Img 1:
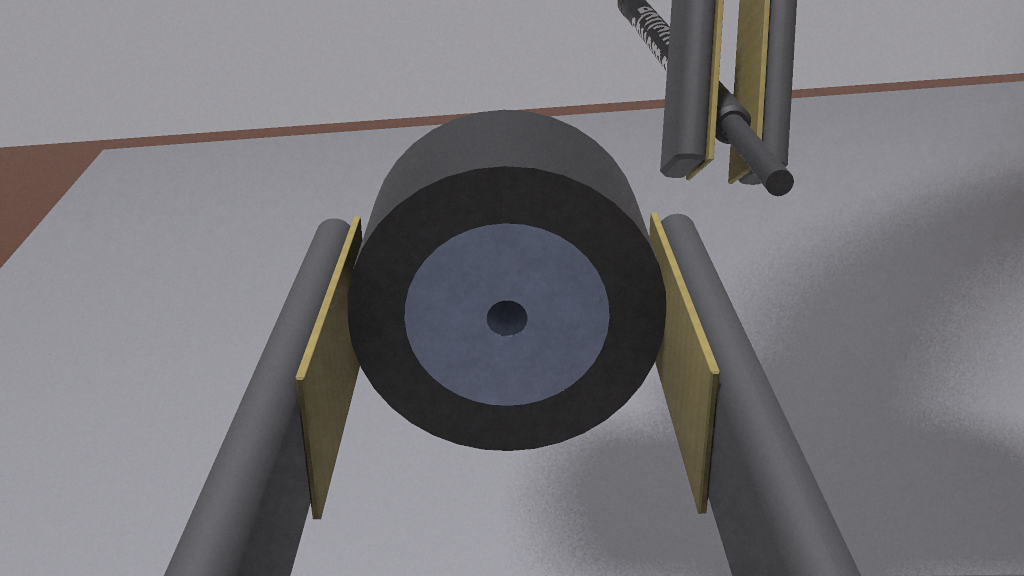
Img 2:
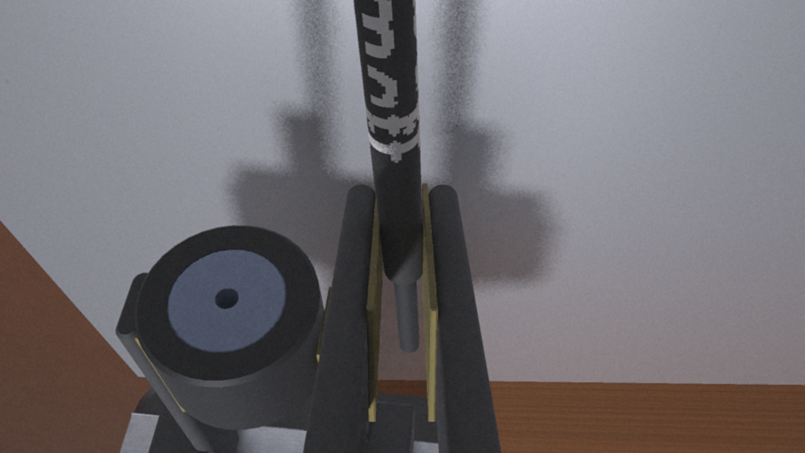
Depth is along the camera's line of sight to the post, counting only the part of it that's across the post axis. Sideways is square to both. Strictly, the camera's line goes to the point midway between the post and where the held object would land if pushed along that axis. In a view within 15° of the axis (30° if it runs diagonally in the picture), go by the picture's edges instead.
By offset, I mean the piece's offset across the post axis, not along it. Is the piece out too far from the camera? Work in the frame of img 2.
Yes
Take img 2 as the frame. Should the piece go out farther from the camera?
No
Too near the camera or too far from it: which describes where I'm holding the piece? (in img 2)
Too far from it.
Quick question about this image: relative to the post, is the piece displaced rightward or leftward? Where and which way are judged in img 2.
It's displaced leftward.
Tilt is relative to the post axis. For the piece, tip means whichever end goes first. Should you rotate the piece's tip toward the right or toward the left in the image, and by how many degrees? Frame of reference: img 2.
Toward the left, 2°
